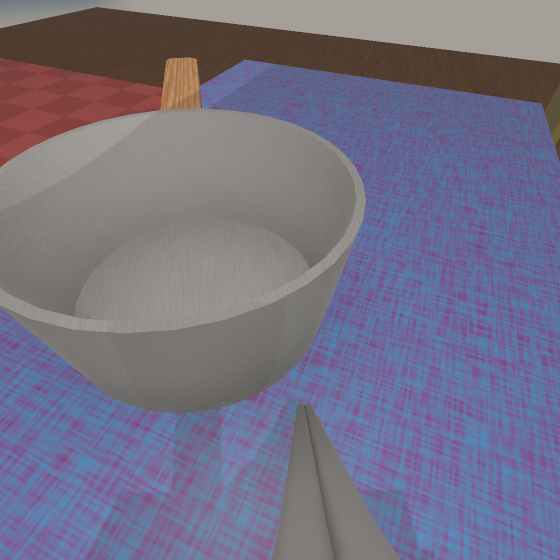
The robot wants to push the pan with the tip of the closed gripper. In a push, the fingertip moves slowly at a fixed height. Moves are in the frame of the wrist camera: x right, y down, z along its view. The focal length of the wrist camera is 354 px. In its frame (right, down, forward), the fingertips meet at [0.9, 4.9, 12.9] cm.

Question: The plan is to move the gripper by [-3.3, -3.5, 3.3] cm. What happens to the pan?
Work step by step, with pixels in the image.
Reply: The push goes from [303, 413] to [226, 309].
In the image, it goes mostly up.
The center of mass is at [193, 249]. Projected to the push's height, it's at [197, 269].
The push's line passes through the center of mass.
Pushing up, through the center of mass, slides it with almost no turn.
Answer: It slides along with almost no turn.
